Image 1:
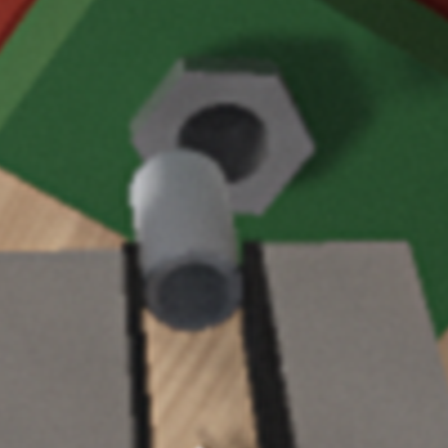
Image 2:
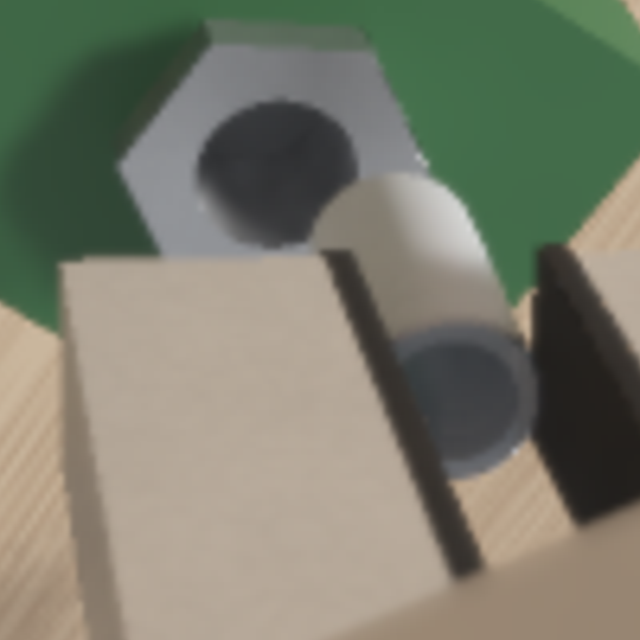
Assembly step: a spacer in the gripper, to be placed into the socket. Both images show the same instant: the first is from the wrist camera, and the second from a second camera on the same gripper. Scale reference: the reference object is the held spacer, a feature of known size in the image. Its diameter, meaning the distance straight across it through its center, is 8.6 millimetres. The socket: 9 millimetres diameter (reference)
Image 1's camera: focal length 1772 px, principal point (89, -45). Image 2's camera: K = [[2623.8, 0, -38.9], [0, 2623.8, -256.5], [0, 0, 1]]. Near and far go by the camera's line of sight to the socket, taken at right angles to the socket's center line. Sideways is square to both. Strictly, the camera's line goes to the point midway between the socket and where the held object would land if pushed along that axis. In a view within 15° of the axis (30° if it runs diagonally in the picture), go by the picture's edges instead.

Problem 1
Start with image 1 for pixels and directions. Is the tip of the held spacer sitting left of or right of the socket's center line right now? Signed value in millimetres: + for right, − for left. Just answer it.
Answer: -4.7
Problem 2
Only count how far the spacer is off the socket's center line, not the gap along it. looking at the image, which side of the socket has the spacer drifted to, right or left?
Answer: left
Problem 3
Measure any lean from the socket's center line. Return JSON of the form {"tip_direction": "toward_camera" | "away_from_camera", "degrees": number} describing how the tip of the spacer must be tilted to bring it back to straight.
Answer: {"tip_direction": "away_from_camera", "degrees": 2}
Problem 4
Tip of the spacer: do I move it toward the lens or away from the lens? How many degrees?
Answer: Away from the lens, 2°
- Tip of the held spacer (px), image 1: (179, 190)
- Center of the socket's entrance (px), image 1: (223, 144)
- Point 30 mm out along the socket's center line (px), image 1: (255, 332)
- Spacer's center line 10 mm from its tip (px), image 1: (188, 255)
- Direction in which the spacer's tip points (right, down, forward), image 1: [-0.03, -0.44, 0.90]
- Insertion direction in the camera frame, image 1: [-0.02, -0.40, 0.91]
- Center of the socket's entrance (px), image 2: (276, 175)
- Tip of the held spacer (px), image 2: (391, 249)
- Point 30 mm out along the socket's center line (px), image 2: (380, 492)
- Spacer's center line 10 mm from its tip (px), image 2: (429, 344)
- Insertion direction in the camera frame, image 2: [-0.04, -0.31, 0.95]
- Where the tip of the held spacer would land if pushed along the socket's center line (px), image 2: (362, 174)
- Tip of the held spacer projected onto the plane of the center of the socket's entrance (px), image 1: (173, 145)
